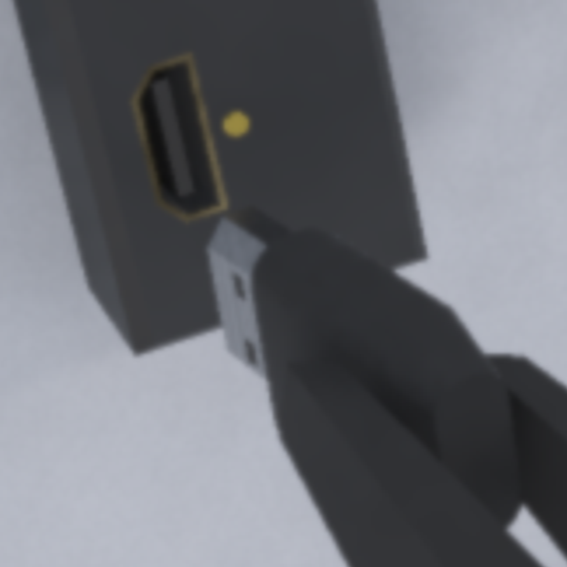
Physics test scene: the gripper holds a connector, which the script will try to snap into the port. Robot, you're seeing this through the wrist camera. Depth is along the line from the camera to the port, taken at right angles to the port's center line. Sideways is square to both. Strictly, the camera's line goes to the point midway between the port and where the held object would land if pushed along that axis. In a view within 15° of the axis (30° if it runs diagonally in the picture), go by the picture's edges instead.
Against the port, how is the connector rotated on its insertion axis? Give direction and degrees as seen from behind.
Clockwise 3.5°
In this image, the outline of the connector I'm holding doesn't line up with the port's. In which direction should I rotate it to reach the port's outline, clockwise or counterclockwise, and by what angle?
Counterclockwise, 3.5°.
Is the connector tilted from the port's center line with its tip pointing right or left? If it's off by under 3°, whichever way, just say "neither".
Left
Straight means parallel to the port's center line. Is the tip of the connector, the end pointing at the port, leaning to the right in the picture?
No
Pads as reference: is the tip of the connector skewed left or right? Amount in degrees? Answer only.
Left, 9.5°
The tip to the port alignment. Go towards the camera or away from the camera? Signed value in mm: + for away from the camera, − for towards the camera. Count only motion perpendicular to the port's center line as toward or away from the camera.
-8.5
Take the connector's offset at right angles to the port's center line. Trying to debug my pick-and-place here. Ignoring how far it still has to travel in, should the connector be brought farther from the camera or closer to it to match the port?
Closer
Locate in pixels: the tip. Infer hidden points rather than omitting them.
(239, 288)
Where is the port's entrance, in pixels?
(176, 142)
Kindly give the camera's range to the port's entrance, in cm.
19.4 cm
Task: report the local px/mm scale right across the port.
11.9
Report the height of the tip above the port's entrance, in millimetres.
9.2 mm
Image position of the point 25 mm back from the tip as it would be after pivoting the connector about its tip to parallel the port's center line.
(380, 459)
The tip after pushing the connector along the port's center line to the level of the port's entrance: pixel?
(196, 236)
